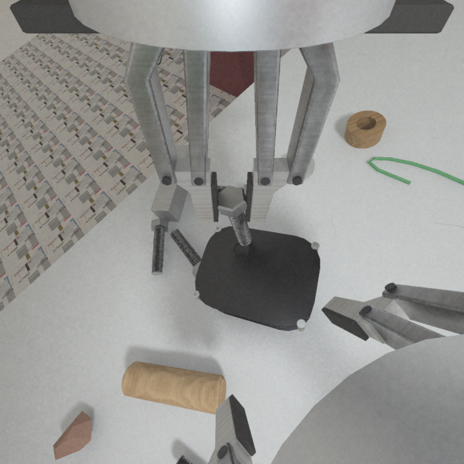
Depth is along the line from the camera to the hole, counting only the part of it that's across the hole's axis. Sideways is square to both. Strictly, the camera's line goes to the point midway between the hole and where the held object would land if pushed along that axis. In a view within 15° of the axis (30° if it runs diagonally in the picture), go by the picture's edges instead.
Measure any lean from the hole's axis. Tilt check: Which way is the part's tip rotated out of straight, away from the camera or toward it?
The tip is rotated 2° toward the camera.
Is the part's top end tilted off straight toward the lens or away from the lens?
Away from the lens, 2 degrees.
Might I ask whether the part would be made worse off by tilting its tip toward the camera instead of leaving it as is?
Yes
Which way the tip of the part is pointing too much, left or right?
It points too much to the left.
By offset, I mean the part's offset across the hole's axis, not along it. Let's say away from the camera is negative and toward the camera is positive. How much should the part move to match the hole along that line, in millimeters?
+3 mm
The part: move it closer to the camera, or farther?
Closer
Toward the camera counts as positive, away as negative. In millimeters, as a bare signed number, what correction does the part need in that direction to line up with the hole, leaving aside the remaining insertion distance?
3
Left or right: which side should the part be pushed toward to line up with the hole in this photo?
left
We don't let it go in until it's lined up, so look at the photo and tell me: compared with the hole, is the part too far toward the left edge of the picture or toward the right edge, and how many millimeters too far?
Toward the right edge, 6 mm
